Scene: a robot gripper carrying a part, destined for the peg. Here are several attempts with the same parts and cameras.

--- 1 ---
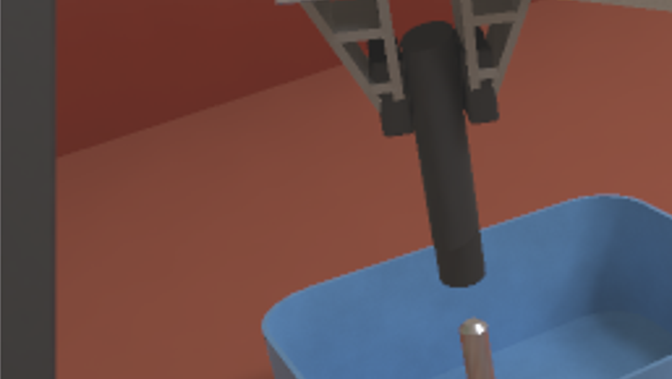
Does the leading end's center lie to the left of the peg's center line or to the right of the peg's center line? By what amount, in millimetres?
Left, 0.5 mm

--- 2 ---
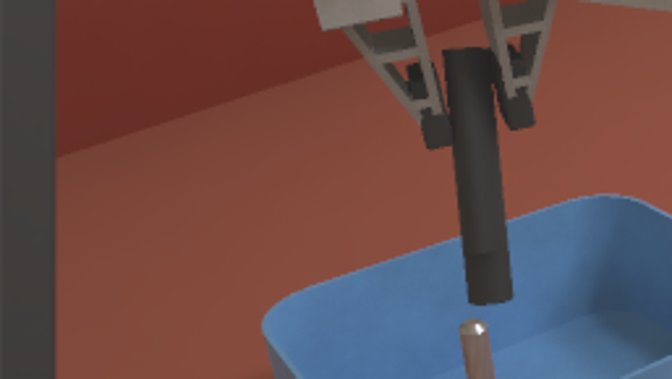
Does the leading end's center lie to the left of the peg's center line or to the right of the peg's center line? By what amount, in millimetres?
Right, 5.3 mm

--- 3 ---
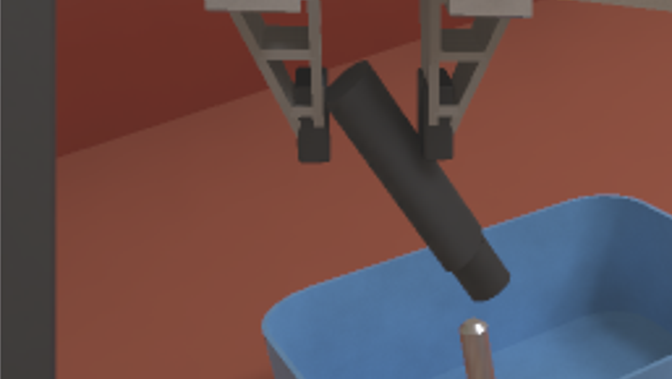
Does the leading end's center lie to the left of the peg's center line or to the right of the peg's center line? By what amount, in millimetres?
Right, 5.9 mm

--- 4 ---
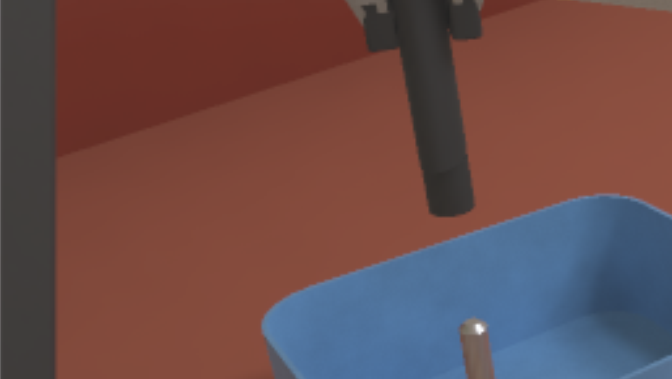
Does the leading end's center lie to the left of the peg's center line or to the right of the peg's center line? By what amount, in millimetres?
Left, 0.4 mm

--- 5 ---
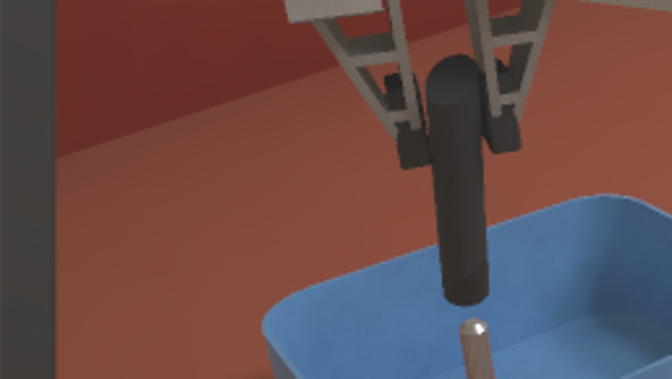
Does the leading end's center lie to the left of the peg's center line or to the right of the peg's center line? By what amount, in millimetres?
Left, 0.2 mm

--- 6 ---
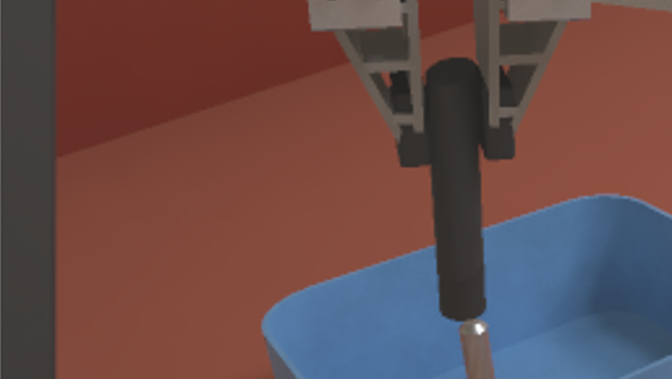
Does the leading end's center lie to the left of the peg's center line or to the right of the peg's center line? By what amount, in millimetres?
Left, 1.7 mm

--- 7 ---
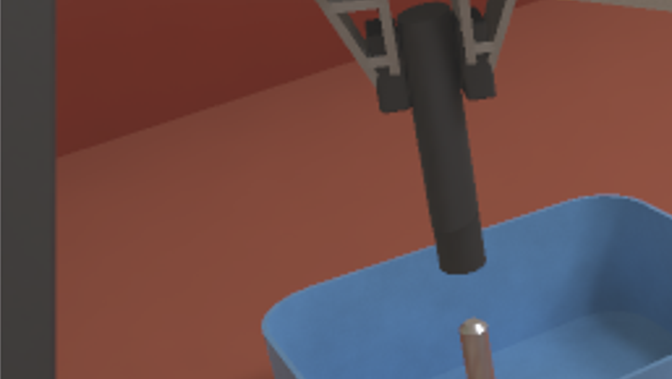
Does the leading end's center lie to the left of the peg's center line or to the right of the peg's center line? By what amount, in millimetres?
0.0 mm

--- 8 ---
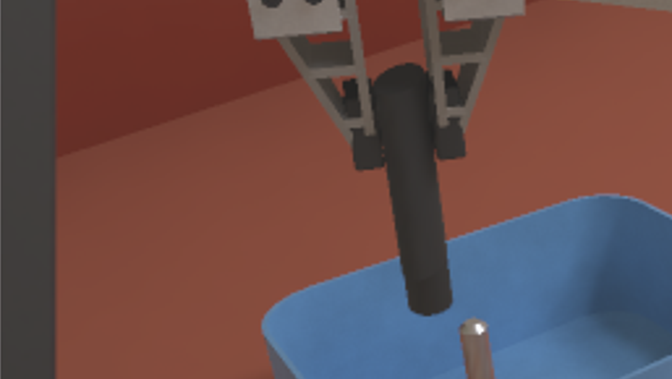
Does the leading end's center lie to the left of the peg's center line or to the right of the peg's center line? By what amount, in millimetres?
Left, 9.2 mm
